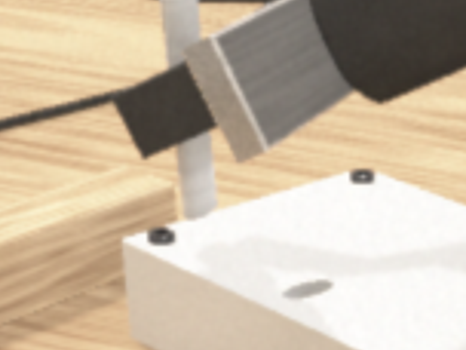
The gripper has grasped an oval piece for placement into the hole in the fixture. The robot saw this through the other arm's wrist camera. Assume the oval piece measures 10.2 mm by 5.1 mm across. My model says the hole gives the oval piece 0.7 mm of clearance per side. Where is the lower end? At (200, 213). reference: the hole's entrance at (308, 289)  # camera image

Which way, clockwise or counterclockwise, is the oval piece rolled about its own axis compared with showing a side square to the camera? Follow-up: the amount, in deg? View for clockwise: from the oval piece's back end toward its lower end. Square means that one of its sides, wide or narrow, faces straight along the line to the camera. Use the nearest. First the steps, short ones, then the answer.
Across its lower end, its midline runs from (192, 212) to (208, 214)
Square to the camera, that would run from (191, 214) to (210, 213)
So it's rolled about 30° clockwise
=> clockwise, 30°
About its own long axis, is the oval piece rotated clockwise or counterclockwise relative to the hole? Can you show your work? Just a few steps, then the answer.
Across its lower end, its midline runs from (192, 212) to (208, 214)
Matched to the hole, that would run from (194, 211) to (206, 215)
So it's rolled about 24° counterclockwise
=> counterclockwise
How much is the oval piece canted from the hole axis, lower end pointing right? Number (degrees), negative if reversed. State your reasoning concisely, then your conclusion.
Lower end at (200, 213)
30 mm back along its center line: (184, 54)
If it were straight, that would be at (190, 55)
The difference has a component of 6.1 px left
At about 5.54 px/mm, that's 6.1 / 5.54 = 1.1 mm
Its back end leans asin(1.1 / 30) = 2° that way, so its lower end points right
=> 2
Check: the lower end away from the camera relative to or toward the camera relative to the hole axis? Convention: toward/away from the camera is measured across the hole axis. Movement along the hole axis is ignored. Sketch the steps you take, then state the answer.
Lower end at (200, 213), hole at (308, 289)
Gap along the axis ≈ 6.2 mm
Pushed straight in, it lands at (202, 244)
Its miss has a component of 46.4 px away from the camera
Scale that way ≈ 2.01 px/mm
Offset = 46.4 / 2.01 = 23.1 mm
=> away
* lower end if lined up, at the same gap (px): (307, 257)
